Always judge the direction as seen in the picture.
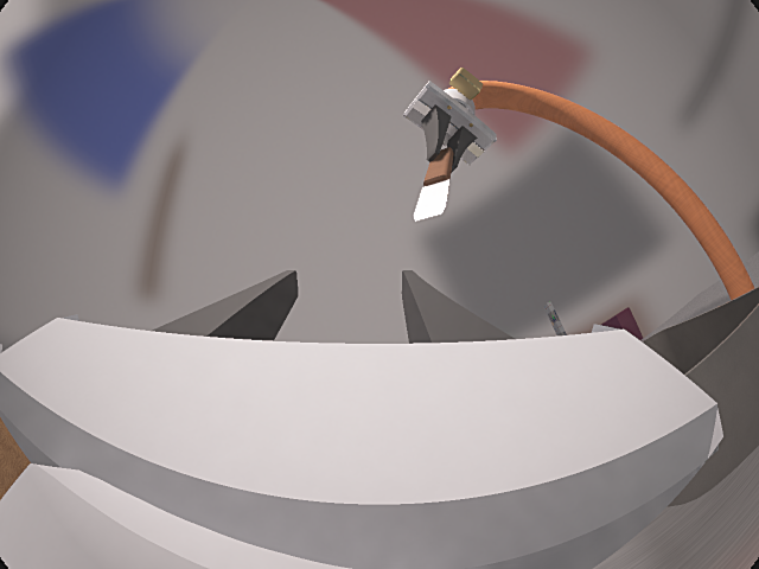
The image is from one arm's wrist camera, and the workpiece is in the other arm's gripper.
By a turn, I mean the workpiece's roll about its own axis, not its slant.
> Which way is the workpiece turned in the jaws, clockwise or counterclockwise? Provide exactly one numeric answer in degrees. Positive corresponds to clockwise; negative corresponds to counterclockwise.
29
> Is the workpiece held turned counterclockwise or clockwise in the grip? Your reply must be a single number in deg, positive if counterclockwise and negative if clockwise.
-29
